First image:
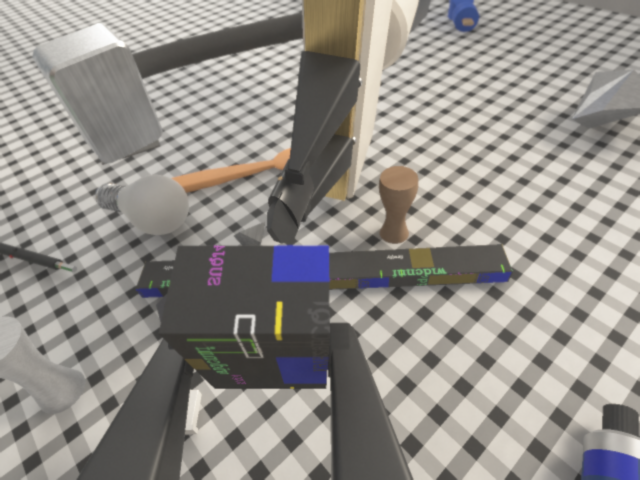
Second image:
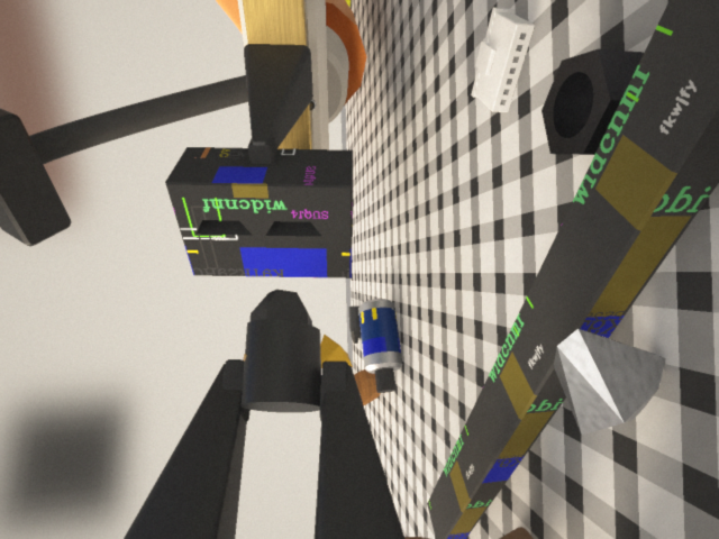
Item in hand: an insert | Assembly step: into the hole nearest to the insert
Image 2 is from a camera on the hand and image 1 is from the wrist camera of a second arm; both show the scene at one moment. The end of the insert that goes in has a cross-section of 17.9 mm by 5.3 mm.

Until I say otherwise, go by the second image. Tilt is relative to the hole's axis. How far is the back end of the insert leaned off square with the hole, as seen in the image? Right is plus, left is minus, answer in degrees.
8°

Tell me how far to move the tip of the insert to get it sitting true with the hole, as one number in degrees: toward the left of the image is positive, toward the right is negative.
-8°

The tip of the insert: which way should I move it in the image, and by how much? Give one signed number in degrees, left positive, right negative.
-8°

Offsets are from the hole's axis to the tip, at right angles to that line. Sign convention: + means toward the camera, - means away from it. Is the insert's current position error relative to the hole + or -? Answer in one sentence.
The error is -.

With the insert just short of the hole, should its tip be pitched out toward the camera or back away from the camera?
Back away from the camera

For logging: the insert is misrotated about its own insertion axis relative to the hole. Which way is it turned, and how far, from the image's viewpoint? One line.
clockwise 23 degrees

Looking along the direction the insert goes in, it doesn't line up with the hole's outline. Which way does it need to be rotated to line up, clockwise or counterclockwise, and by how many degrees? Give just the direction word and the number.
counterclockwise 23

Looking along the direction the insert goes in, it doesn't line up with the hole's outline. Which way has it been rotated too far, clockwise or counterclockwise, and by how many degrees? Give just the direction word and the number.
clockwise 23

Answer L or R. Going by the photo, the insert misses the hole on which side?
R

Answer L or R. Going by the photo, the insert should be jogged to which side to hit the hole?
L

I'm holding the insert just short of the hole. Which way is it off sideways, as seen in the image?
Right.
